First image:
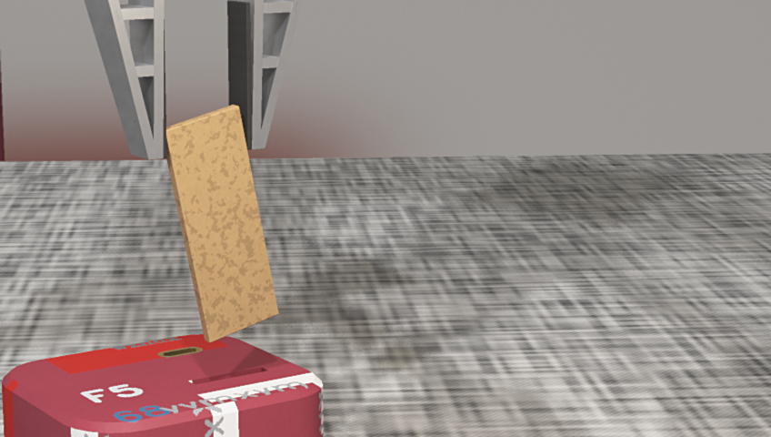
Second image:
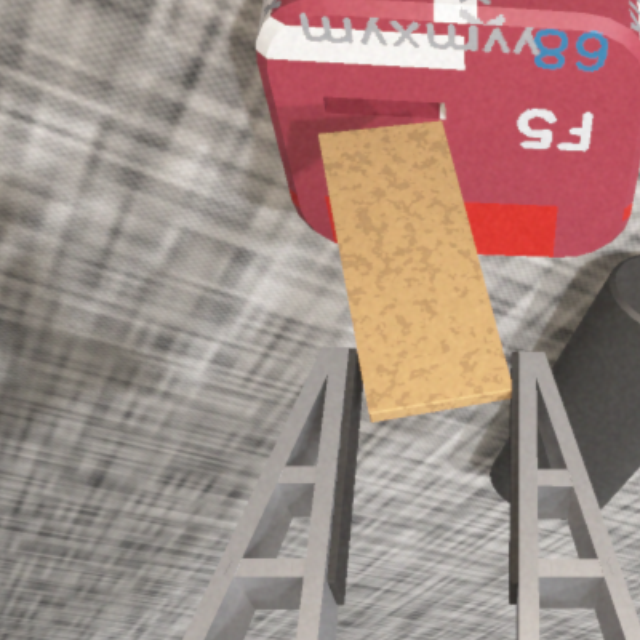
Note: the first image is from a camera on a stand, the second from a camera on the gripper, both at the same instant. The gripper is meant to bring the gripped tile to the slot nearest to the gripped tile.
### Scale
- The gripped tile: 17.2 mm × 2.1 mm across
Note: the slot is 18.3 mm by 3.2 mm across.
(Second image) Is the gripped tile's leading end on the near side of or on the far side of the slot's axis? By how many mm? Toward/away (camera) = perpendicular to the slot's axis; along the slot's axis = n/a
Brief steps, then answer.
The second image: leading end at (381, 132), slot at (385, 108)
The first image: leading end at (242, 327), slot at (229, 375)
Let g be the gap along the axis, d the offset away from the second image's camera, and s the offset to the right in the second image
s ≈ -0.3 mm
In the second image it looks 3.3 mm out along the axis: 0.69 g + 0.72 d = 3.3
In the first image it looks 10.1 mm out along the axis: 0.96 g + 0.27 d - 0.1 s = 10.1
Solving: g = 12.6 mm, d = -7.5 mm
So: 7.5 mm to the near side
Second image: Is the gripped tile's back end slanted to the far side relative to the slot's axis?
no
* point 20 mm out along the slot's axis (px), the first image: (227, 285)
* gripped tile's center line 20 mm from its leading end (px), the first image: (224, 240)
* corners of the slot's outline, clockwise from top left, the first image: (188, 380), (261, 367), (269, 370), (195, 384)
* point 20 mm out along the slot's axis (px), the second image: (376, 208)
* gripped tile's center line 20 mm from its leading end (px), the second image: (405, 238)
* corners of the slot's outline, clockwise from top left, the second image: (322, 96), (444, 103), (445, 119), (325, 112)
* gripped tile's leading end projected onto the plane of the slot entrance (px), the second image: (386, 69)
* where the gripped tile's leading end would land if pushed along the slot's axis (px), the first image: (242, 384)
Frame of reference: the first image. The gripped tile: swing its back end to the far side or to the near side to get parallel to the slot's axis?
far side
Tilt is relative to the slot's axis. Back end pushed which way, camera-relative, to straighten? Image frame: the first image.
Away from the camera.
